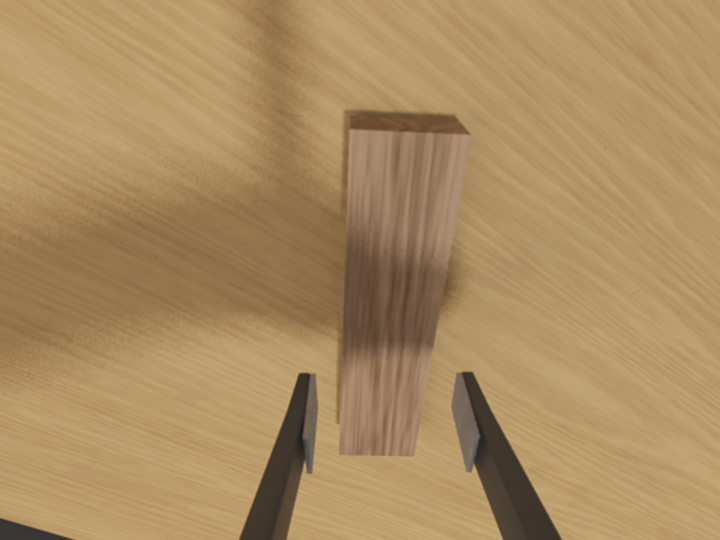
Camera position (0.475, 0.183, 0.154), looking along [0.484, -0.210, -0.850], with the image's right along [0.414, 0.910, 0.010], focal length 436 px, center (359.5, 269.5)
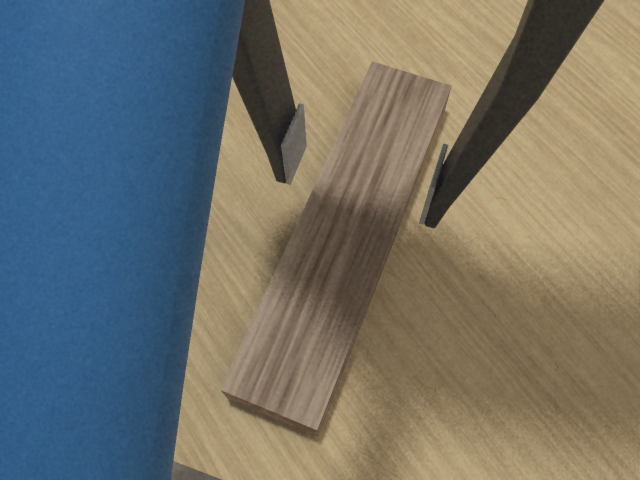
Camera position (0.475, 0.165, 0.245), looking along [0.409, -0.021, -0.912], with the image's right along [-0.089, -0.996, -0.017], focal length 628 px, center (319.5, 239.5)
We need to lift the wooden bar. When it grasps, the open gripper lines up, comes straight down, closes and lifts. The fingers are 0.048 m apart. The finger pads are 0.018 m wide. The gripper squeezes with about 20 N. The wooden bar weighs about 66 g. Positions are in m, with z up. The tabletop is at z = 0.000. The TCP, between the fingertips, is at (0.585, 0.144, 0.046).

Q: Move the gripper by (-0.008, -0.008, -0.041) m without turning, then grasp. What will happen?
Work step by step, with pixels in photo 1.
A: Open fingertips: (299, 310) and (411, 310)
Their height above the table: 0.005 m
Way in: a finger hits the wooden bar at (420, 313).
Answer: A finger hits the wooden bar on the way in.
